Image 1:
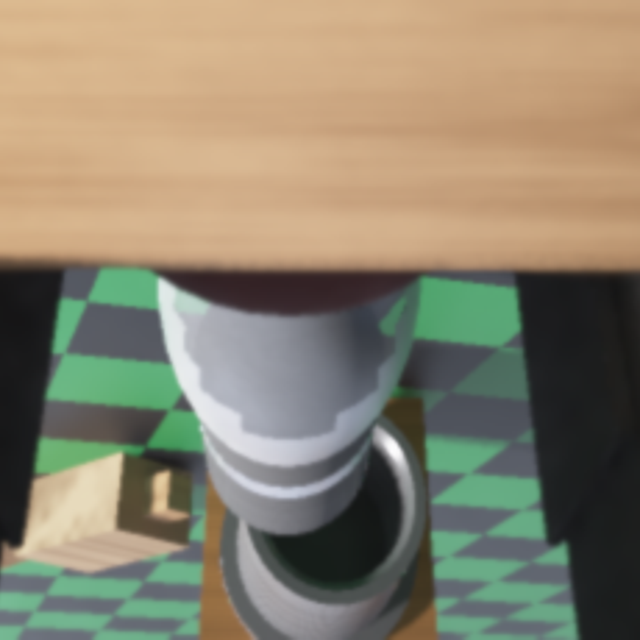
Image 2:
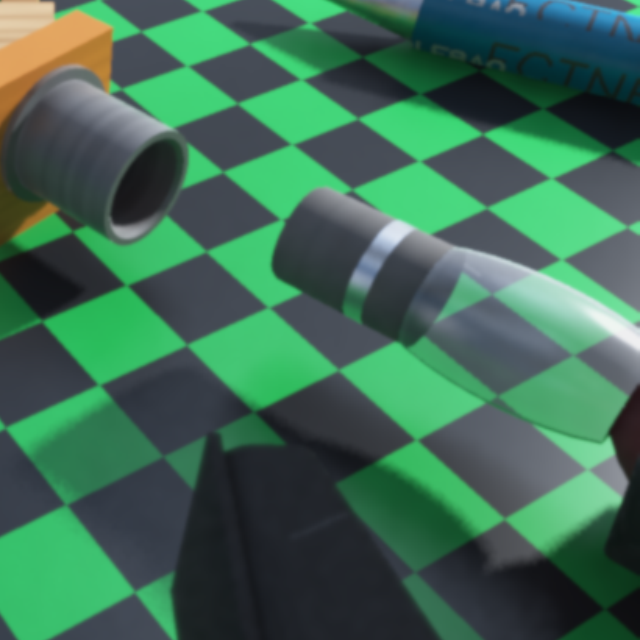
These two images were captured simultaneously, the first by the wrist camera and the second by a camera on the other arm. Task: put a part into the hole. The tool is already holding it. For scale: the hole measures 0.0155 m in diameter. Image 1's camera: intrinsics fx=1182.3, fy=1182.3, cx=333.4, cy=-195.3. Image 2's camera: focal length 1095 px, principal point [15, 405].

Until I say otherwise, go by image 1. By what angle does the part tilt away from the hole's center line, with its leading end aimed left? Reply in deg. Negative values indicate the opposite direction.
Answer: -3
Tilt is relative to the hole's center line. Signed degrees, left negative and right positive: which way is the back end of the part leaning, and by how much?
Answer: -3°
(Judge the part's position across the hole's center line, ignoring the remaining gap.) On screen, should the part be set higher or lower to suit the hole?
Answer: higher
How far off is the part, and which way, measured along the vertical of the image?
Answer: 1.6 mm toward the bottom
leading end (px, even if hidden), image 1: [288, 442]
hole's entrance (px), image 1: [335, 496]
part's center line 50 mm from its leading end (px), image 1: [291, 187]
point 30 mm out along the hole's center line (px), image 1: [367, 402]
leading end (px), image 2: [299, 232]
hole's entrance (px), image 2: [147, 189]
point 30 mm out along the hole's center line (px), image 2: [304, 280]
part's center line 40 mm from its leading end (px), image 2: [561, 362]
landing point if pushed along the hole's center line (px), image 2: [176, 163]
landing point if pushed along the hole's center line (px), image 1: [273, 512]
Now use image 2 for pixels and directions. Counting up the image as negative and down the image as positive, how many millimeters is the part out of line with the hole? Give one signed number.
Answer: -5.6 mm
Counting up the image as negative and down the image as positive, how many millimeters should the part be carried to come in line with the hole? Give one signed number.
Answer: +5.6 mm
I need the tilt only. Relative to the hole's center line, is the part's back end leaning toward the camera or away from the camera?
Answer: away
